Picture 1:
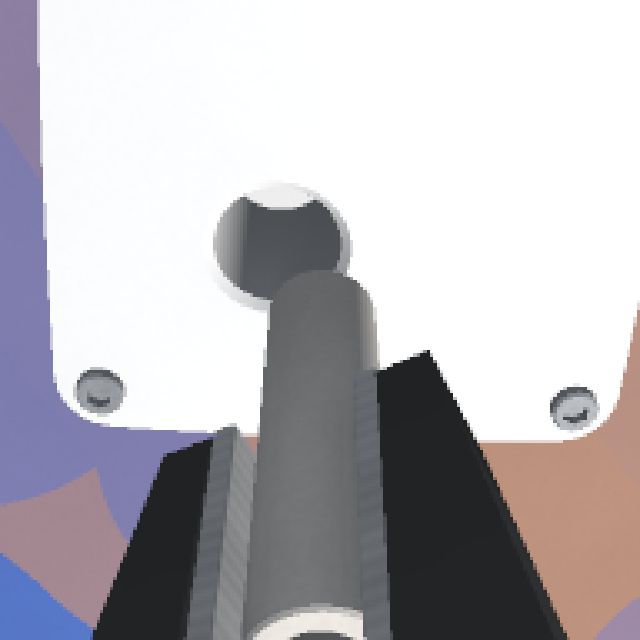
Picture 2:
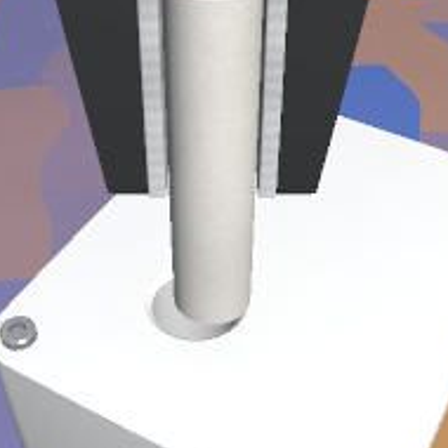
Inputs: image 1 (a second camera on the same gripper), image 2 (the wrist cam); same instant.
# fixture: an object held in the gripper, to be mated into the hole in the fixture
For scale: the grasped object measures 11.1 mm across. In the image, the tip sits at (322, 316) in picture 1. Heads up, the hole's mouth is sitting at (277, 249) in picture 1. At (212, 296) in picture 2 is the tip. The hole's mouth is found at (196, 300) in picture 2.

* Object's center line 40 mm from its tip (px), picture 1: (321, 578)
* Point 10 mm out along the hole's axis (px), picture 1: (275, 295)
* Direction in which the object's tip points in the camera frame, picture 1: [0.00, -0.32, 0.95]
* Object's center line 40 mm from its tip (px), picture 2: (212, 48)
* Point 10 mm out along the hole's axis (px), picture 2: (195, 255)
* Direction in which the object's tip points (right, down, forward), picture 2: [0.00, 0.73, 0.69]
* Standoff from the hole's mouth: 7.4 mm
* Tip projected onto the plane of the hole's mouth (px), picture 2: (212, 329)
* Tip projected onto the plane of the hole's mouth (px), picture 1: (321, 282)
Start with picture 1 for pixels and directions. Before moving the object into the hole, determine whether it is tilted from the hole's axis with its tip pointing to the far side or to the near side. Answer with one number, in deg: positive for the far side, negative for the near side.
+2
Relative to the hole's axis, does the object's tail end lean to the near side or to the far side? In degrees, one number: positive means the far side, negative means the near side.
-2
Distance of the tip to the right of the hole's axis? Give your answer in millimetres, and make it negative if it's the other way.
+4.8
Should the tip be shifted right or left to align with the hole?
Left
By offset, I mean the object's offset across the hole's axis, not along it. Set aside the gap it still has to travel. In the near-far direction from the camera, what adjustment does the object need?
Move it nearer the camera.
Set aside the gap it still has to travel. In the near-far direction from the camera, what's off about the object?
It's too far from the camera.
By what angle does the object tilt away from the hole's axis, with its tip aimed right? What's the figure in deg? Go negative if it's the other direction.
+1
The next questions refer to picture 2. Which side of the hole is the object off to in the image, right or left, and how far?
Right, 2.4 mm
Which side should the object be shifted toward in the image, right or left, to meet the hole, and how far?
Left, 2.4 mm
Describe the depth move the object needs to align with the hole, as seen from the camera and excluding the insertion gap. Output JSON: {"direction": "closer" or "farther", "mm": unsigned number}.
{"direction": "farther", "mm": 5.8}
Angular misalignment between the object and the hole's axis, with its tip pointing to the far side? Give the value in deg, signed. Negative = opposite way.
-2
